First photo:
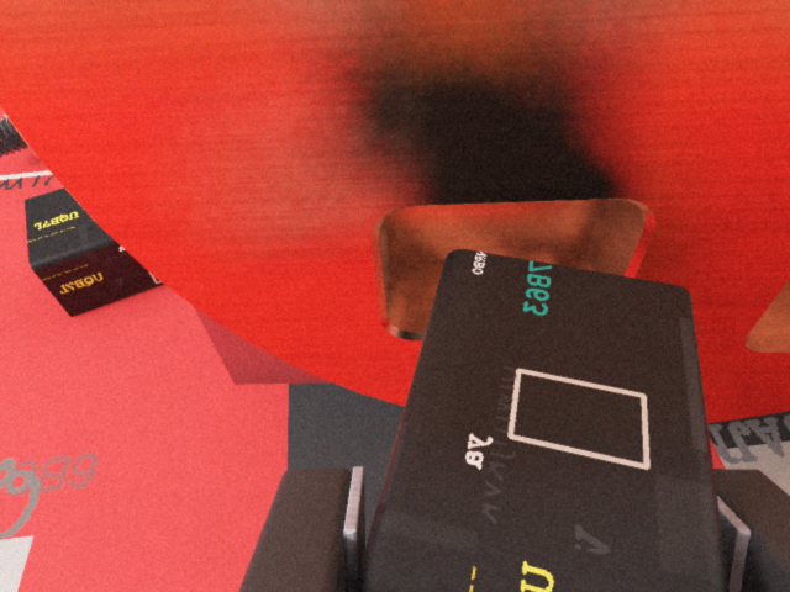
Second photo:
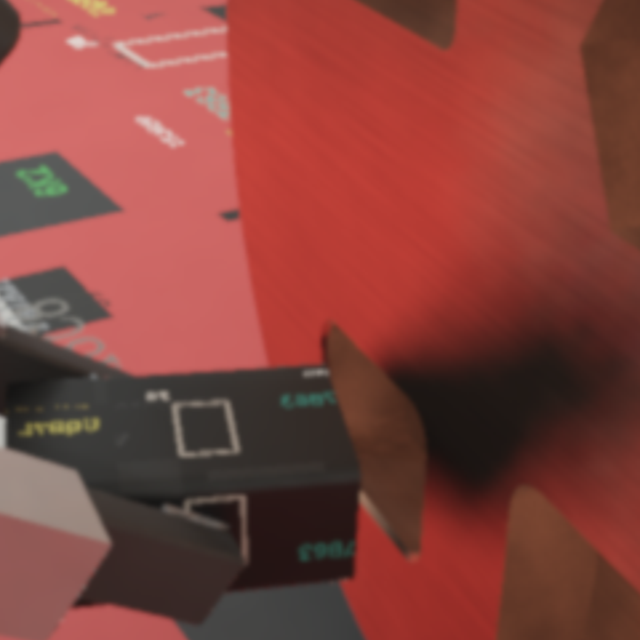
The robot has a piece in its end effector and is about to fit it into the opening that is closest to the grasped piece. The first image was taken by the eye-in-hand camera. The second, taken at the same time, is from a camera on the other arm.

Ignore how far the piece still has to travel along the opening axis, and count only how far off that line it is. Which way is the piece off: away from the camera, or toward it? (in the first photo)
away
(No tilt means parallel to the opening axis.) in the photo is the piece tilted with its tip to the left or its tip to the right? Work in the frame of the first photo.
right
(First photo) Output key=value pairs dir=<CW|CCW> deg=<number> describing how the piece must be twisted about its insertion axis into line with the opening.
dir=CCW deg=2.3
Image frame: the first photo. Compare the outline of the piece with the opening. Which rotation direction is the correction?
Counterclockwise
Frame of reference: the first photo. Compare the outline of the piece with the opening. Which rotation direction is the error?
Clockwise
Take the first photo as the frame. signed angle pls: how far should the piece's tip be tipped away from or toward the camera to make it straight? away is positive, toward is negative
-5.5°
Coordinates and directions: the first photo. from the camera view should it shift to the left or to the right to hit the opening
to the left
